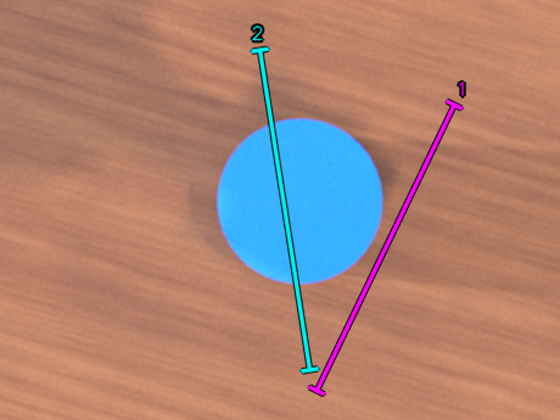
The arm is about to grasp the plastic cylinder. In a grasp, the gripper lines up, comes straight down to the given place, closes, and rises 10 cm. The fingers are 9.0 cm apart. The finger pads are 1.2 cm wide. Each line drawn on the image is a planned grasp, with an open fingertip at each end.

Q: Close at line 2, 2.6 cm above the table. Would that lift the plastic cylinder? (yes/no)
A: yes
